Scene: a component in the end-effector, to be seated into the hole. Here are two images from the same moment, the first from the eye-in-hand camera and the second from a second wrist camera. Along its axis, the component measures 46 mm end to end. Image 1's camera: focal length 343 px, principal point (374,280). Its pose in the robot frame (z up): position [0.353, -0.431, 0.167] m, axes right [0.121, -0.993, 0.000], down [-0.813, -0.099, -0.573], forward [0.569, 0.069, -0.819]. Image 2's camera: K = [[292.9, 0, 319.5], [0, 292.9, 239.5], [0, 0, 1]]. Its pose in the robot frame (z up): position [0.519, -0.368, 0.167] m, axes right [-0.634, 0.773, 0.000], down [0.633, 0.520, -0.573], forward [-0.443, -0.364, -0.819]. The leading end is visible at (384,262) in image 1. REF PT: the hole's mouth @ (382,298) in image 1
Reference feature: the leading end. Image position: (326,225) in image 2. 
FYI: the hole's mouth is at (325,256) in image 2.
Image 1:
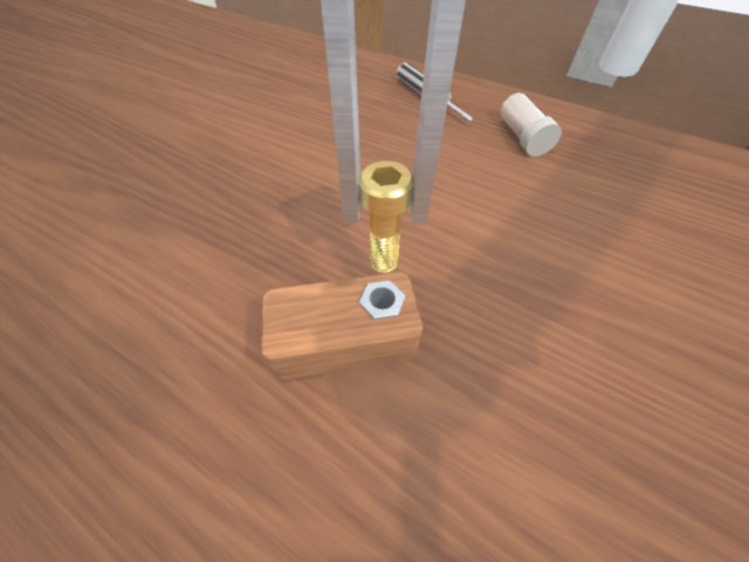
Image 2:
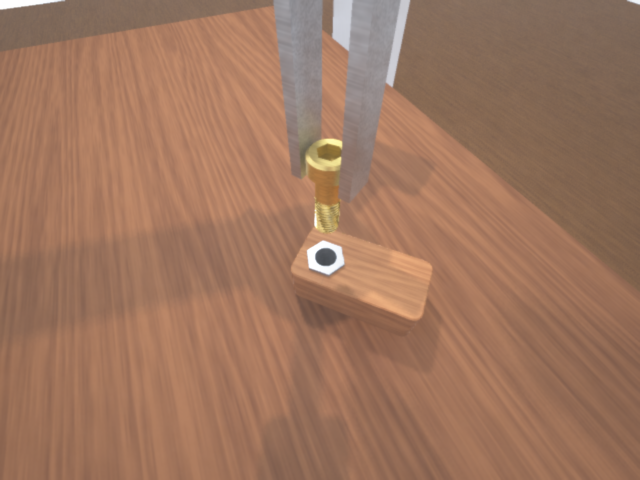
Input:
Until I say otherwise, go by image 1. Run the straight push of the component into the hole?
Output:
Yes. It's lined up and straight, so guide it straight in.

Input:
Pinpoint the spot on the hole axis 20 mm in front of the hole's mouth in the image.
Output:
(383,275)

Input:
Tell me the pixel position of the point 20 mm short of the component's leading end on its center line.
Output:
(385,230)

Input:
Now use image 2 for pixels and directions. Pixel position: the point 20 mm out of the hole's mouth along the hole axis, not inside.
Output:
(326,237)

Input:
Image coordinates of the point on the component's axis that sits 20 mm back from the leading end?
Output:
(327,198)

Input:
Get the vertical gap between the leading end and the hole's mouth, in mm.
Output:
30.1 mm

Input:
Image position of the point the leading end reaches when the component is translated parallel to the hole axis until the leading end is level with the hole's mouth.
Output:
(325,256)

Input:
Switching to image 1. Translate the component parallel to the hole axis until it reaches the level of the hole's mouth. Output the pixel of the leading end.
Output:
(382,298)
